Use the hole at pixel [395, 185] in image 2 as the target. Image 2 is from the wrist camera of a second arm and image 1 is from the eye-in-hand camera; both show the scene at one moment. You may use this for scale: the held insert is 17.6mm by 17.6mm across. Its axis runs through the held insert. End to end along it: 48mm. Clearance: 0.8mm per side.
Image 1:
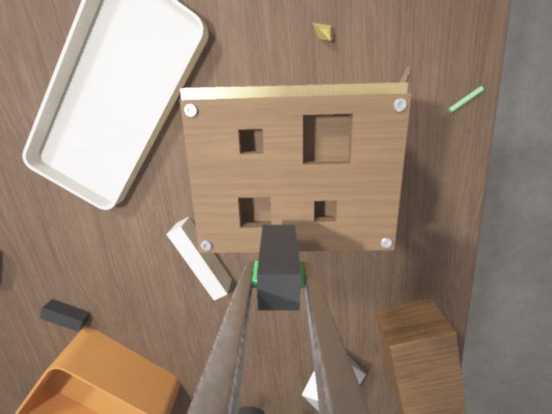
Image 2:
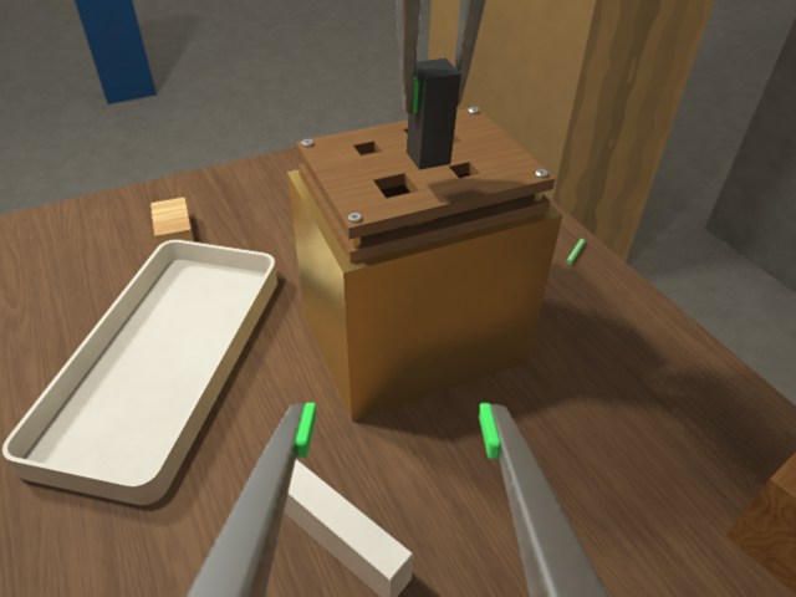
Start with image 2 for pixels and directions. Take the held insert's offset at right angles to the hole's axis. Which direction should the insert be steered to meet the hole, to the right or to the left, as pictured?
It should be steered to the left.
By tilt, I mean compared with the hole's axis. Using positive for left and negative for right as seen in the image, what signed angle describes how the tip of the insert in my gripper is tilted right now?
2°
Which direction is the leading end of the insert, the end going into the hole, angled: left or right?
left
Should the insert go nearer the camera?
No
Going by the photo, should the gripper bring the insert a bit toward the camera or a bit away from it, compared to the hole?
A bit away from the camera, 2 mm.
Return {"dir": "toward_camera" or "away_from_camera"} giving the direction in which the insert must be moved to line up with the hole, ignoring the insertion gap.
{"dir": "away_from_camera"}
